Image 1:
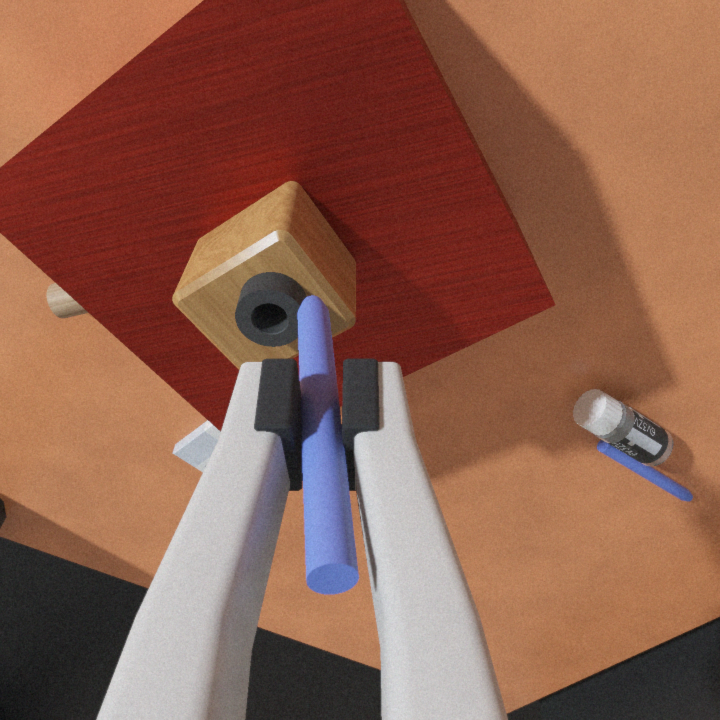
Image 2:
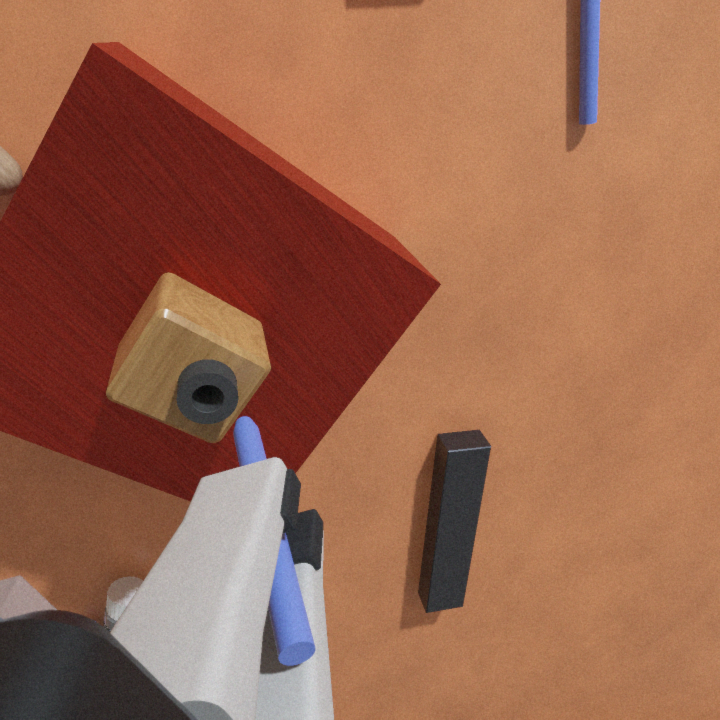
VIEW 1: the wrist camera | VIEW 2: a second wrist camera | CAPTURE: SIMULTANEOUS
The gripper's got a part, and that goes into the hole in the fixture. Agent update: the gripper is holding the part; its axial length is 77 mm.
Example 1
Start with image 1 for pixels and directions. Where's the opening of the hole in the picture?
(269, 319)

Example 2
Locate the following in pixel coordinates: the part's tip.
(312, 304)

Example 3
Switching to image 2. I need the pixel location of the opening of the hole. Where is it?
(207, 399)

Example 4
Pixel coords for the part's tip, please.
(244, 423)

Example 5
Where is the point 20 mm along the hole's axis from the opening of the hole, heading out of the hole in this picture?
(208, 437)

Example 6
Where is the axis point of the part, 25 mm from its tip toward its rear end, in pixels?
(256, 478)

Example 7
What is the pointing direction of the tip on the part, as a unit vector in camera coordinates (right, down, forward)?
[-0.30, -0.52, 0.80]

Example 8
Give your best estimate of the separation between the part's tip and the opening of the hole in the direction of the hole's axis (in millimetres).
2.5

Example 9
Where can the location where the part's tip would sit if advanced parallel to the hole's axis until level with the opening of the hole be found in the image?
(243, 418)

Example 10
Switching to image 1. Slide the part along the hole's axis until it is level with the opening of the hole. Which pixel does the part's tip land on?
(313, 299)

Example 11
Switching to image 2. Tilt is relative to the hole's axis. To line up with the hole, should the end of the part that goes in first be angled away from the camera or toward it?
away

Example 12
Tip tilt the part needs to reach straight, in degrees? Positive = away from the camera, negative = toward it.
+4.5°

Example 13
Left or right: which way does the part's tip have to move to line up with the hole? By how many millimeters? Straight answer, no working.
10.2 mm left

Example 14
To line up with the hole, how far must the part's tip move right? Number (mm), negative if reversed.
-10.2

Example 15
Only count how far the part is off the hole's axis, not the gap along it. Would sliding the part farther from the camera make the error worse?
Yes

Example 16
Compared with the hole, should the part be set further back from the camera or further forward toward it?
Further forward
